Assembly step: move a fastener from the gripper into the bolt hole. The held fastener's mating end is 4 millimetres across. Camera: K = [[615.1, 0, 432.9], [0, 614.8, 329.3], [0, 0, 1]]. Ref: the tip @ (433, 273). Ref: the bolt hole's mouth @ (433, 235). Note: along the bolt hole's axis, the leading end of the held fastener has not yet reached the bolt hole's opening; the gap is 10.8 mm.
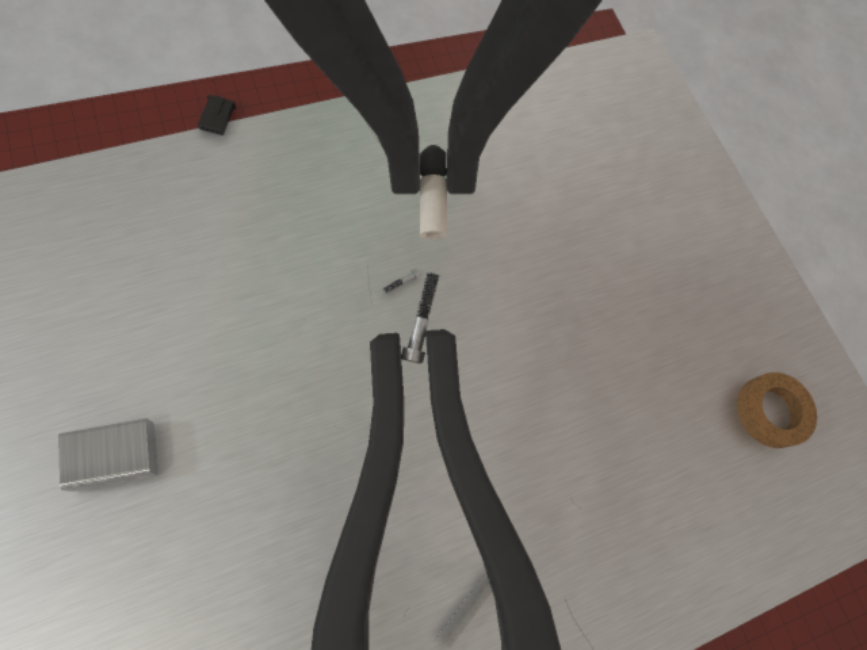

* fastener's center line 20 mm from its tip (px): (415, 345)
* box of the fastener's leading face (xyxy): [426, 271, 440, 275]
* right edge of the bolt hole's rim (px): (441, 235)
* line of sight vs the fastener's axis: 82 degrees
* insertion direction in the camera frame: [0.00, -0.99, 0.16]
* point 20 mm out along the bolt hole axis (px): (433, 307)
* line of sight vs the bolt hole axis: 72 degrees
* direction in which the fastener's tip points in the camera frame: [0.24, -0.97, 0.05]
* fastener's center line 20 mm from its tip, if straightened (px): (433, 347)
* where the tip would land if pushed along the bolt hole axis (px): (433, 235)
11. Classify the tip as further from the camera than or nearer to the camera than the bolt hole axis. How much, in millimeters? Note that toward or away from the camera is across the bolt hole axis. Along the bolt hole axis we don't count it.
further, 0.1 mm
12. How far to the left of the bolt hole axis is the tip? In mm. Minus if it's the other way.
0.0
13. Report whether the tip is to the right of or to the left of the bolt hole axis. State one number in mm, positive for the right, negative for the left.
0.0
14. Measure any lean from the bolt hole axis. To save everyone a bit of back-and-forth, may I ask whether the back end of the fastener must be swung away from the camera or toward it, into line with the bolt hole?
Toward
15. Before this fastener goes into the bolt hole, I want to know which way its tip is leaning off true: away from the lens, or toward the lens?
Toward the lens
